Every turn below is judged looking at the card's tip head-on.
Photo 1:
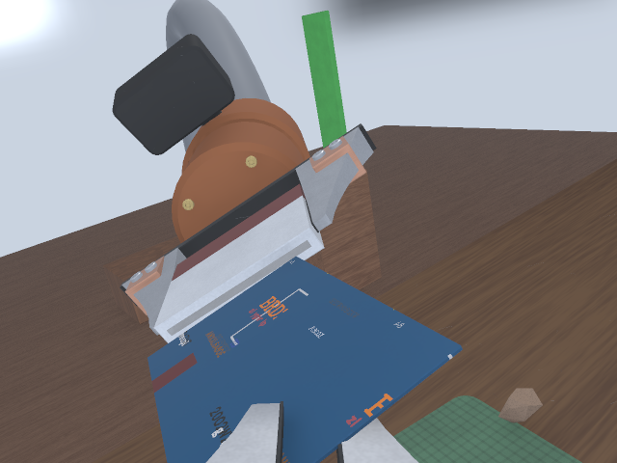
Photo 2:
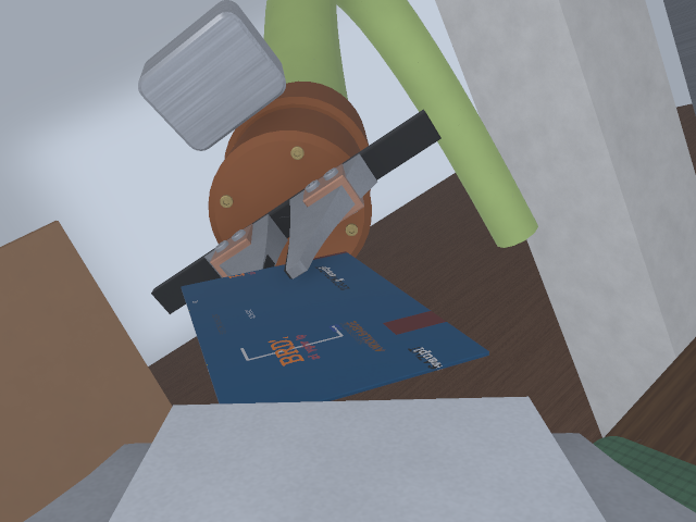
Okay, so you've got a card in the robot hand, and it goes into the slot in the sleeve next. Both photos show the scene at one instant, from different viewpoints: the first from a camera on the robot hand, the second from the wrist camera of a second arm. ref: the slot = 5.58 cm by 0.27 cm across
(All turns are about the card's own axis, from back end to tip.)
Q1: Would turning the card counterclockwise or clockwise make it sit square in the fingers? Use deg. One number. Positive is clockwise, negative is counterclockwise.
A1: -29.2
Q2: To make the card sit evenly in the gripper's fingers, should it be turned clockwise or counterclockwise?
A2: counterclockwise
